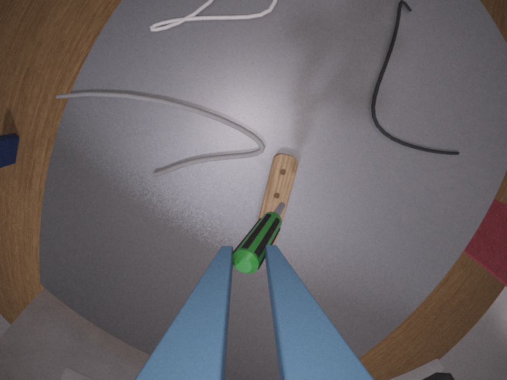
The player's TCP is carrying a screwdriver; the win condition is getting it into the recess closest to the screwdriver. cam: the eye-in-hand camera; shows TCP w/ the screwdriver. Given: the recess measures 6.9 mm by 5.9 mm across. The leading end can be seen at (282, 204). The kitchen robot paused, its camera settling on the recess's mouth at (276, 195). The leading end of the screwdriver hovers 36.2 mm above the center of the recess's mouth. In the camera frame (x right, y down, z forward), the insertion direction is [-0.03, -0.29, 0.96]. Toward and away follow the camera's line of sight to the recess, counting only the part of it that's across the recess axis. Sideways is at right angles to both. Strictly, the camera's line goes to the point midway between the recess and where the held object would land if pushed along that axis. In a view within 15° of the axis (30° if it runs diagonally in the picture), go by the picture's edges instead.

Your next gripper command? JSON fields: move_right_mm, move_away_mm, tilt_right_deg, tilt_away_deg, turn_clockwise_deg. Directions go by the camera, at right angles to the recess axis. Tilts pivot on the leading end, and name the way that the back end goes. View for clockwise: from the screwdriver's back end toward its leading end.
{"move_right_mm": -1.5, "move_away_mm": 2.1, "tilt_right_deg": 19, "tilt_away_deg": 9, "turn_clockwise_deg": 13}
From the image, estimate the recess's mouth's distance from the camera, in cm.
25.4 cm
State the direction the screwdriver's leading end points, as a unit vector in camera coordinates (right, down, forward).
[0.32, -0.27, 0.91]
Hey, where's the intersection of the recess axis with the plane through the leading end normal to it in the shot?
(281, 207)
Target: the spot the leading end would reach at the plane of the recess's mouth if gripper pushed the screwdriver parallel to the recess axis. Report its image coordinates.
(277, 193)
